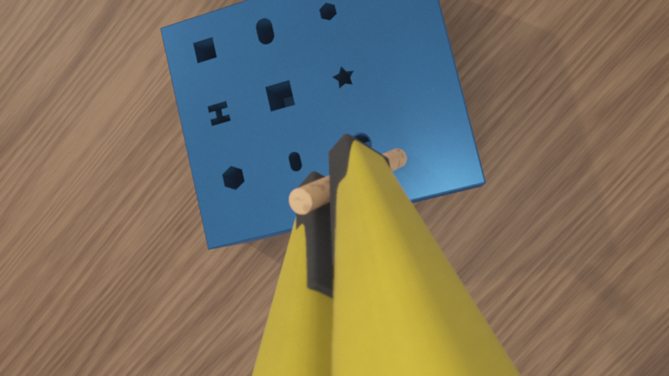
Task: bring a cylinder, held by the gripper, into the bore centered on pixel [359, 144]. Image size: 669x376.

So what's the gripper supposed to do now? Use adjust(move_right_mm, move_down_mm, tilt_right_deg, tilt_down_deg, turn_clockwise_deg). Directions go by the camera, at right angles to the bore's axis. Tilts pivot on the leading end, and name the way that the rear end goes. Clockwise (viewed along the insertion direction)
adjust(-10.7, -4.1, 17, -14, 0)

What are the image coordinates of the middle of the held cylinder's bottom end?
(397, 158)

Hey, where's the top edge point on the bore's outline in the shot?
(359, 134)

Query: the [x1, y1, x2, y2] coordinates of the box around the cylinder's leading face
[389, 148, 406, 167]

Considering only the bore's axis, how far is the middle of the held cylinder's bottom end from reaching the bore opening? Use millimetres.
Can't tell exactly when looking along the axis: probably 0 to 12 mm. A look from the side would settle it.
